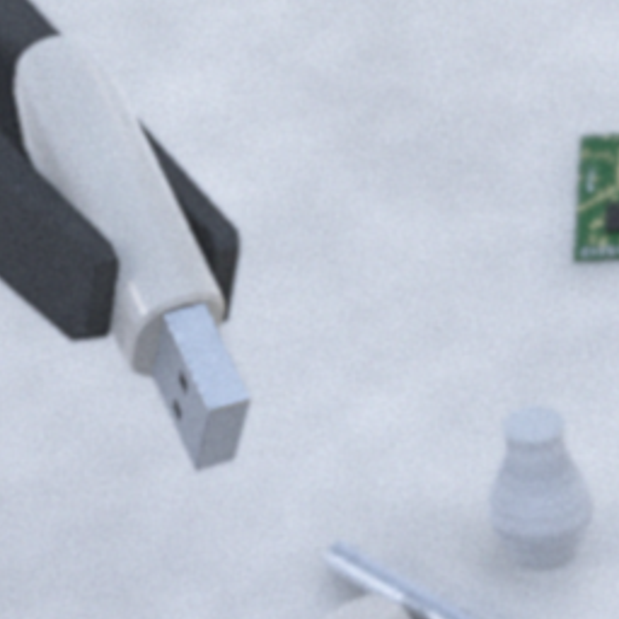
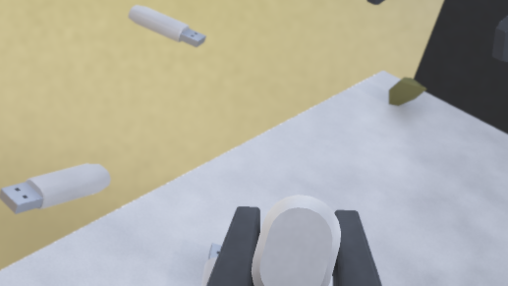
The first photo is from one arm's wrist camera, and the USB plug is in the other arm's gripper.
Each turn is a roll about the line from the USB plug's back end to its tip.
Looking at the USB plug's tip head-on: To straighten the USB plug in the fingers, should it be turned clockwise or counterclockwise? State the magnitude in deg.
Clockwise, 14°
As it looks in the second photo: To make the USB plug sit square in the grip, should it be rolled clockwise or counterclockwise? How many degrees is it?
Counterclockwise, 14°
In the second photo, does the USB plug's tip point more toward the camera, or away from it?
Away
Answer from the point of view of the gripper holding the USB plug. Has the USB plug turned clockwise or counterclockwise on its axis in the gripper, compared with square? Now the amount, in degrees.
Clockwise, 14°
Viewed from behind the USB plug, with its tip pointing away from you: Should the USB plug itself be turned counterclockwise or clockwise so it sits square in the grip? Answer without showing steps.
Counterclockwise
